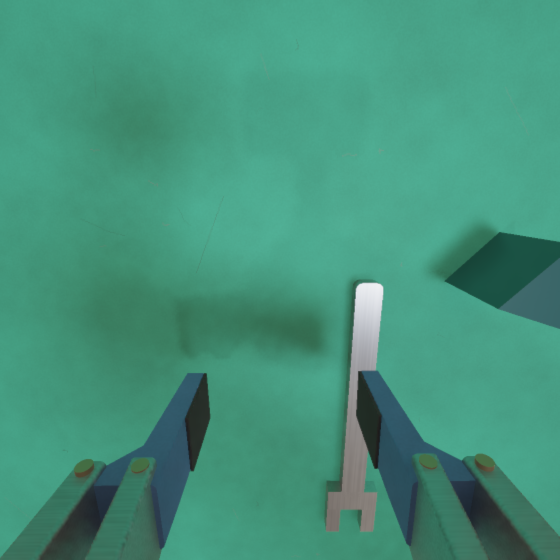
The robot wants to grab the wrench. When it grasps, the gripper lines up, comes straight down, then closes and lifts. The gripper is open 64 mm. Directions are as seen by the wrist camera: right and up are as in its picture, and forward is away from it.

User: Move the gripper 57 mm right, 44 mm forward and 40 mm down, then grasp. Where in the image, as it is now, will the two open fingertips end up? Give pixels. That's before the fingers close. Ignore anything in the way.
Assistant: (325, 437) and (438, 435)

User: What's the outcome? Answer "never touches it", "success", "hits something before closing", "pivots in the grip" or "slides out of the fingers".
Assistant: never touches it

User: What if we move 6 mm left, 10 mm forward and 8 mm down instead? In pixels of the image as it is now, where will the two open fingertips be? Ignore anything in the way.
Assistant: (200, 404) and (338, 402)

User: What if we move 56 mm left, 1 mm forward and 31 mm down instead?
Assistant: (79, 465) and (226, 463)

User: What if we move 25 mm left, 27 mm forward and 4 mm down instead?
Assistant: (172, 384) and (295, 382)
